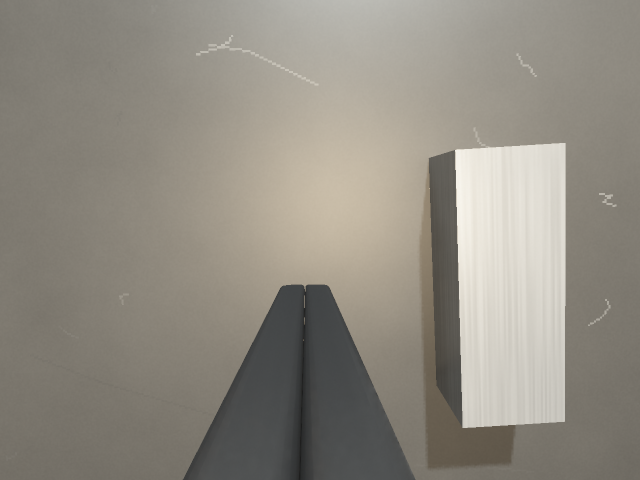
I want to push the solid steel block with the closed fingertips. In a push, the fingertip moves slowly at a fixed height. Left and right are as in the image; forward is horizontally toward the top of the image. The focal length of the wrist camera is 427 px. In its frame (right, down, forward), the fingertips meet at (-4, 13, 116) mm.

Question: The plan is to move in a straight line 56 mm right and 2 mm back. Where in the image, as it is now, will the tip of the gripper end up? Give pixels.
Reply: (509, 296)

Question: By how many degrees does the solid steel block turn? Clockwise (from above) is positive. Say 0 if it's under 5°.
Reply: -38
